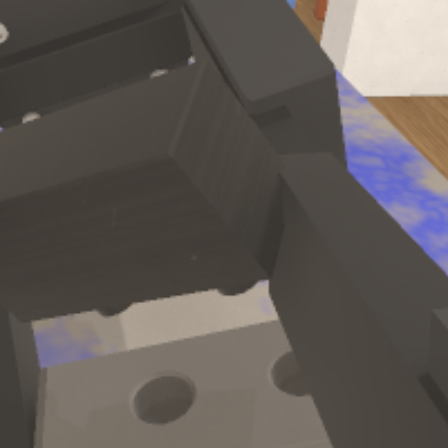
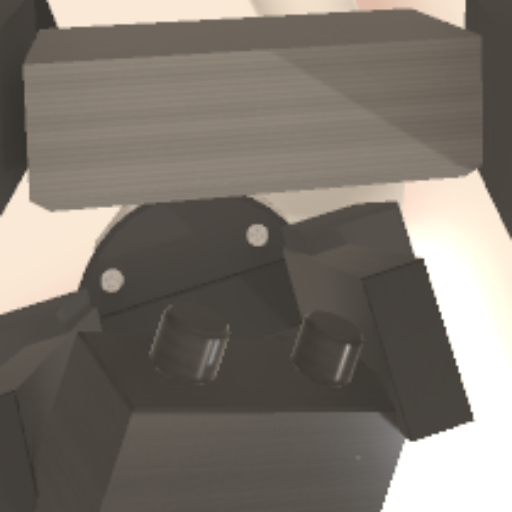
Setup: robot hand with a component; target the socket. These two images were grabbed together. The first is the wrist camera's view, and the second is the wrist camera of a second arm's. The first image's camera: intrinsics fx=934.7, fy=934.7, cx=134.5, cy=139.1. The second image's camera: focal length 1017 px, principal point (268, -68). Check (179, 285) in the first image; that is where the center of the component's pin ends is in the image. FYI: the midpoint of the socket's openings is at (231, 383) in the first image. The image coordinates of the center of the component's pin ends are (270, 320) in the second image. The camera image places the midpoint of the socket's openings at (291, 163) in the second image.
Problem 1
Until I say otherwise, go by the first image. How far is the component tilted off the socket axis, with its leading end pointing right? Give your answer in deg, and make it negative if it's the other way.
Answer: 21
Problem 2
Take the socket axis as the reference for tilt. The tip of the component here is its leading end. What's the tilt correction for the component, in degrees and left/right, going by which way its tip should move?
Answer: 21° left
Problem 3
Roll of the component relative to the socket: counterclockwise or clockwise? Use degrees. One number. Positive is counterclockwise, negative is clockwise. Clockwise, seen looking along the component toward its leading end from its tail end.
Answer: -23
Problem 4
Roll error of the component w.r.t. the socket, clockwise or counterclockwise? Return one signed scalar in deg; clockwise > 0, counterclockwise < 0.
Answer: 23
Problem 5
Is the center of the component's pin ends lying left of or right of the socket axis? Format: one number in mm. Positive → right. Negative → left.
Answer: -3.3
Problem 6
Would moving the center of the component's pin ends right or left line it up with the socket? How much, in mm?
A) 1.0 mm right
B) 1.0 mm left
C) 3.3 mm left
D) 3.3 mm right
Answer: D
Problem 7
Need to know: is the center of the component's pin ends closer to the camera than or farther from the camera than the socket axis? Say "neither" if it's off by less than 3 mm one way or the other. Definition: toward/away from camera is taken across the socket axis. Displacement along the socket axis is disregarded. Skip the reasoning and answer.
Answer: neither
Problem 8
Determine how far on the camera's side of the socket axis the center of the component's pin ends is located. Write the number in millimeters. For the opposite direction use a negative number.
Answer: -1.8
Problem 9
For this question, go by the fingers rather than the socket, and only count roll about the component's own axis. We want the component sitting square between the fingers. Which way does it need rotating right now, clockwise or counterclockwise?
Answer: It needs rotating counterclockwise, by 22°.
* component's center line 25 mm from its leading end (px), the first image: (67, 160)
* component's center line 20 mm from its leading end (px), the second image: (216, 478)
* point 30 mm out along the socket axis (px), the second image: (300, 408)
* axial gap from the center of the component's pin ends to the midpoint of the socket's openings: 18.1 mm
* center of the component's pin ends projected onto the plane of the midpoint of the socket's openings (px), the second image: (264, 169)
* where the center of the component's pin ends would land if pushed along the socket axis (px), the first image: (206, 380)
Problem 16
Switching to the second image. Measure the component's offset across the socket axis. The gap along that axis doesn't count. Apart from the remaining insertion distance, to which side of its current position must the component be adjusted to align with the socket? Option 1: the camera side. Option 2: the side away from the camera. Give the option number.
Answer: 2
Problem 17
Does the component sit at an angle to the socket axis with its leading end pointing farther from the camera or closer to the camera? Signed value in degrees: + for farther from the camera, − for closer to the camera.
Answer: 1
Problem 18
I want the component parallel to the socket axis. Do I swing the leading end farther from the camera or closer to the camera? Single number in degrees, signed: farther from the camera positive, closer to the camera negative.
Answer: -1
